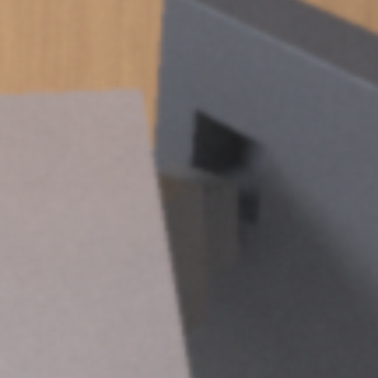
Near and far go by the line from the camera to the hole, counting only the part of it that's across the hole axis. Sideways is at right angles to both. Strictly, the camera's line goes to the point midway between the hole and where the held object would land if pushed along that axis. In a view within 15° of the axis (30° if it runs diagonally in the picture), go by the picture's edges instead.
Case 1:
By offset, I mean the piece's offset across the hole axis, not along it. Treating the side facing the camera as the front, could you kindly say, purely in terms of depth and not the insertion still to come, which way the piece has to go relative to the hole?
Toward the front
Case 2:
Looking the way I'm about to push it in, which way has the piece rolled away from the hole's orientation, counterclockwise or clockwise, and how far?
Counterclockwise, 11°.
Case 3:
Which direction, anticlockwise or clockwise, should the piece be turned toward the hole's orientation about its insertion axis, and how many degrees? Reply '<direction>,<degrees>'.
clockwise,11
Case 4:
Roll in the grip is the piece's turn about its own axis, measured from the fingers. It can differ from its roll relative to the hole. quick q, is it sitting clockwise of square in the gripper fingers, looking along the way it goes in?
no
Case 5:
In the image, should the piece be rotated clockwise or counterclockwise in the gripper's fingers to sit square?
clockwise
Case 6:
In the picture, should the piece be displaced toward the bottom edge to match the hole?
No
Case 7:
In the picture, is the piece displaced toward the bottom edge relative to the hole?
Yes
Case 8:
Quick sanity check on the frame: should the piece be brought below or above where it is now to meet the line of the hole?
Above
